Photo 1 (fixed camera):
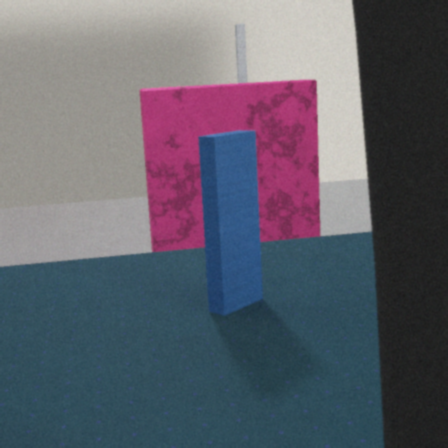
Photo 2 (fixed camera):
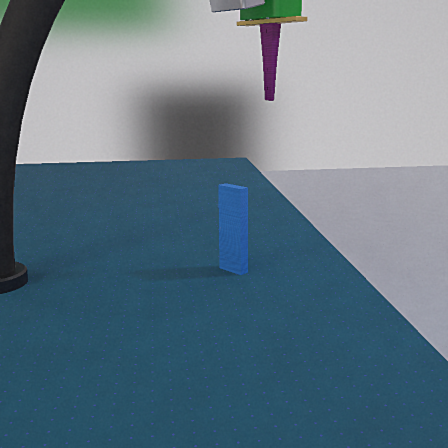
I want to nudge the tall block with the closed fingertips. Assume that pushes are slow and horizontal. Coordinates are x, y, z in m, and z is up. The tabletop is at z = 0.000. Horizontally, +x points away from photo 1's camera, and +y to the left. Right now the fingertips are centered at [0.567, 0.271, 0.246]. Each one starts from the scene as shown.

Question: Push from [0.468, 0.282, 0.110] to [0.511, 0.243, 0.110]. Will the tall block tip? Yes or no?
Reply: Yes

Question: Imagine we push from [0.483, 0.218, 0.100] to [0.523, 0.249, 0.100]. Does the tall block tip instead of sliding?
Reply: Yes

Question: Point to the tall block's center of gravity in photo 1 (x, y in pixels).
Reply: [232, 221]
